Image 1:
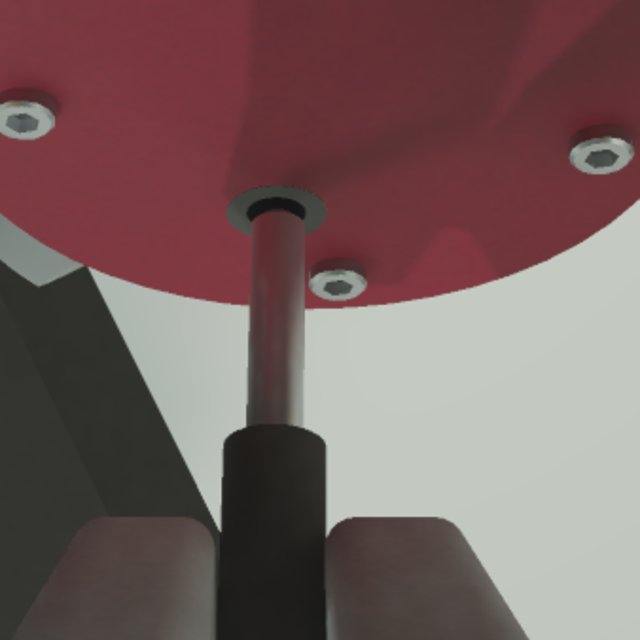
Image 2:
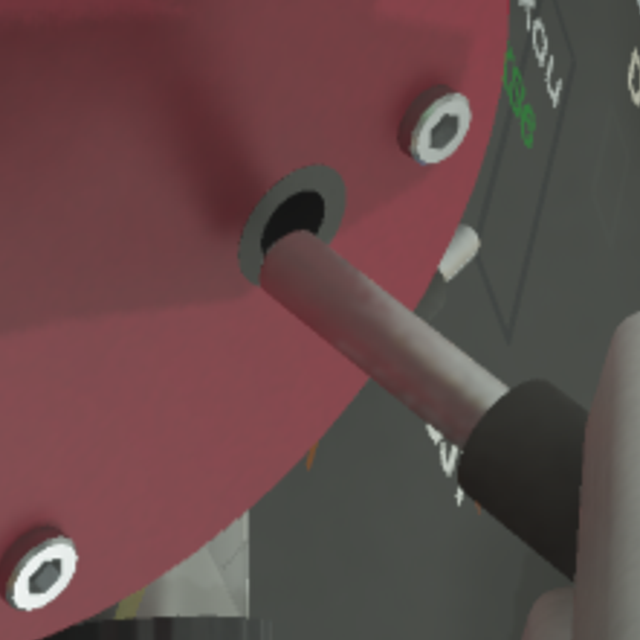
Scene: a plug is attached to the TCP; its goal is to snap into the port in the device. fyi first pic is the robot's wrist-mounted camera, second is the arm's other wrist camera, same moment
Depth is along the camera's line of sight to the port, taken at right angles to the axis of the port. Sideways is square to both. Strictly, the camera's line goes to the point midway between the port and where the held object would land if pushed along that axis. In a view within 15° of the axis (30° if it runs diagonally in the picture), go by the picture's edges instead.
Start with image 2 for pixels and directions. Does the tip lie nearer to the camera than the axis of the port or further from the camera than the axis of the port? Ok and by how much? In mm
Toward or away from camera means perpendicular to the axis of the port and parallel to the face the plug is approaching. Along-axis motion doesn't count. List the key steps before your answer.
Image 2: tip at [281, 256], port at [292, 225]
Image 1: tip at [278, 219], port at [276, 212]
Let g be the gap along the axis, d the offset away from image 2's camera, and s the offset downward in image 2
s ≈ 1.7 mm
In image 2 it looks 0.5 mm out along the axis: 0.81 g + 0.59 d = 0.5
In image 1 it looks 0.1 mm across the axis (right is positive): -0.62 d - 0.79 s = 0.1
Solving: g = 2.3 mm, d = -2.3 mm
Answer: 2.3 mm nearer
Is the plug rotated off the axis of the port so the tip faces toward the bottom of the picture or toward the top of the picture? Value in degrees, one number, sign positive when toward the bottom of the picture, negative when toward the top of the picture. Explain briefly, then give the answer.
Tip at [281, 256]
20 mm back along its center line: [535, 460]
If it were straight, that would be at [537, 453]
The difference has a component of 6.1 px toward the bottom of the picture
At about 20.12 px/mm, that's 6.1 / 20.12 = 0.3 mm
Its tail end leans asin(0.3 / 20) = 1° that way, so its tip points toward the top of the picture
Answer: -1
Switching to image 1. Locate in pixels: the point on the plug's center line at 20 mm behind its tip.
[274, 474]
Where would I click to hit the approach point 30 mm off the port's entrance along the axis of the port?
[279, 604]
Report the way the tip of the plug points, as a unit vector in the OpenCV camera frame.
[0.02, -0.75, 0.66]
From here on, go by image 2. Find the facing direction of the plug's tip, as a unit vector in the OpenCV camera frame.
[-0.72, -0.47, 0.51]
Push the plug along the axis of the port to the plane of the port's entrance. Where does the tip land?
[253, 235]
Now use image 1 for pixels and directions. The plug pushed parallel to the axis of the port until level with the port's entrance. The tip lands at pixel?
[277, 192]
